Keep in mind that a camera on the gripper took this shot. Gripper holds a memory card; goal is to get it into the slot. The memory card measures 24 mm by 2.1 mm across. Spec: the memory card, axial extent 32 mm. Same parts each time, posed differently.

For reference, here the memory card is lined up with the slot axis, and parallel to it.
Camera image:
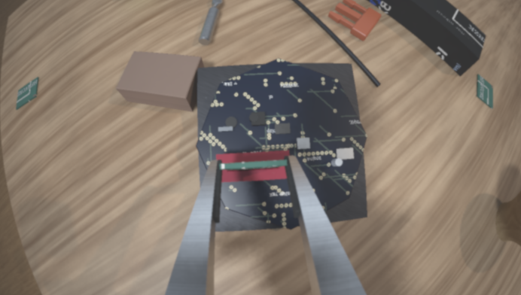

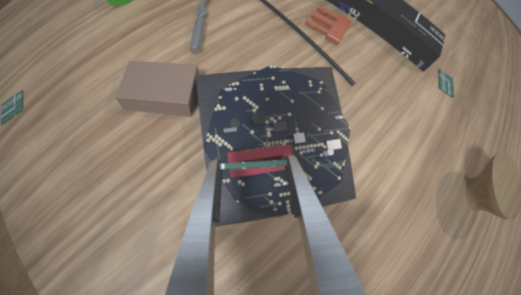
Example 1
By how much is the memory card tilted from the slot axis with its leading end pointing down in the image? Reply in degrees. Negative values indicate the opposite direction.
-1

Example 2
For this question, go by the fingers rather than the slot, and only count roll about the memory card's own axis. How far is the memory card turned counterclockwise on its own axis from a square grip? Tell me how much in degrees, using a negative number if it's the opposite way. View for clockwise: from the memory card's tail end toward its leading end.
0

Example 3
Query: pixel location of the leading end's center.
(253, 166)

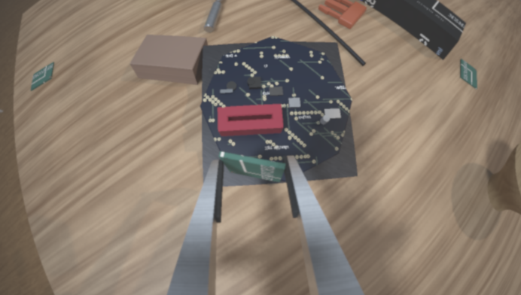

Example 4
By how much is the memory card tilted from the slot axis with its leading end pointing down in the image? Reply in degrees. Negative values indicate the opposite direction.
7

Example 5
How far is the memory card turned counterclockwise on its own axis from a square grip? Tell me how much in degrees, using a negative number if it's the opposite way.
-15

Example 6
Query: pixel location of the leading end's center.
(255, 175)

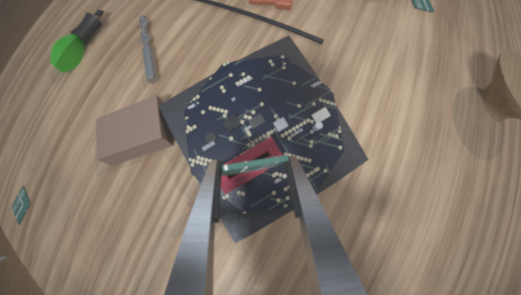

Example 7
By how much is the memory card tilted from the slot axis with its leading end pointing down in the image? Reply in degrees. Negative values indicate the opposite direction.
4

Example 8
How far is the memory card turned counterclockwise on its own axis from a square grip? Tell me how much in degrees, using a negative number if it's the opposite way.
7

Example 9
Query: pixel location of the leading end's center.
(246, 170)
